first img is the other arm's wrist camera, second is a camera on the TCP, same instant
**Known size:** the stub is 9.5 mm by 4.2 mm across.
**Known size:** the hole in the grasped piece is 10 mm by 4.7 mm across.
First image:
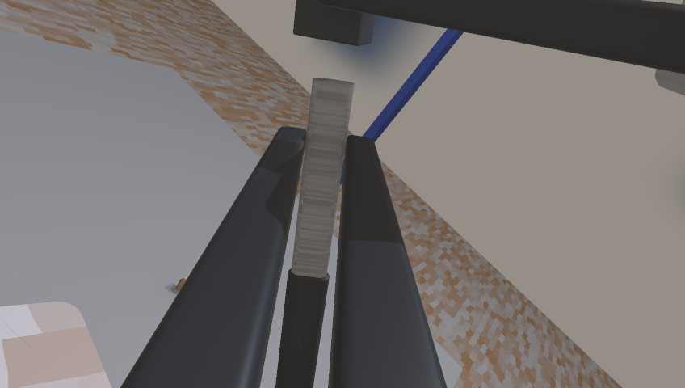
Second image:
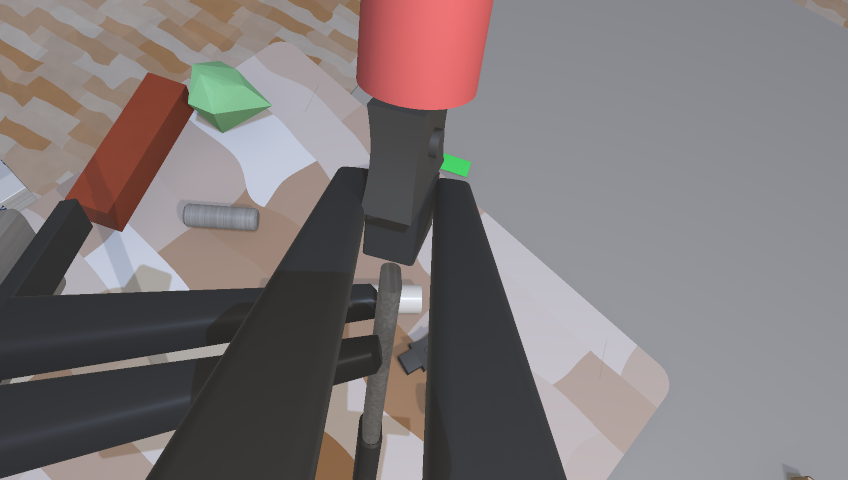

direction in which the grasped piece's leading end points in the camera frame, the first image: [-0.13, 0.91, 0.40]
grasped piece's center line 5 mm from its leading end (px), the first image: [335, 14]
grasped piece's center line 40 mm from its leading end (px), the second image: [422, 35]
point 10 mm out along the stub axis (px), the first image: [339, 34]
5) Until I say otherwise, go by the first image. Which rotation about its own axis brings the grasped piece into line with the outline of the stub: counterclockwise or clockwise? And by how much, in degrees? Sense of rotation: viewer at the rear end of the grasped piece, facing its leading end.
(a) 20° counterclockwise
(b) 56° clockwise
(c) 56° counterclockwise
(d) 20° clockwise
a
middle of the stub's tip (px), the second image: [391, 277]
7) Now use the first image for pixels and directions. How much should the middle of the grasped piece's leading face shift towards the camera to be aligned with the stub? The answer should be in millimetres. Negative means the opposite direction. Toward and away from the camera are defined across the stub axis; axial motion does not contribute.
0.6
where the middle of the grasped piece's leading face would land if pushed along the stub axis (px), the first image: [327, 79]
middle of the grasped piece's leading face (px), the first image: [332, 39]
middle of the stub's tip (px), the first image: [333, 81]
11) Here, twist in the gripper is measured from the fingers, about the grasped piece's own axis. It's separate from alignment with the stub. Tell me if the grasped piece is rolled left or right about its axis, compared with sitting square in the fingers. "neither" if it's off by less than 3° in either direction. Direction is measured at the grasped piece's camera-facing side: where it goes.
left
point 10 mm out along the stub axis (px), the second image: [396, 238]
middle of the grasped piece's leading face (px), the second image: [398, 238]
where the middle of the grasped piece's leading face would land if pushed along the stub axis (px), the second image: [393, 273]
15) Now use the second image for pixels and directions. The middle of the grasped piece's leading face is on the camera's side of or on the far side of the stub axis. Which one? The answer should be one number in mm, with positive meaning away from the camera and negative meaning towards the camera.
1.4
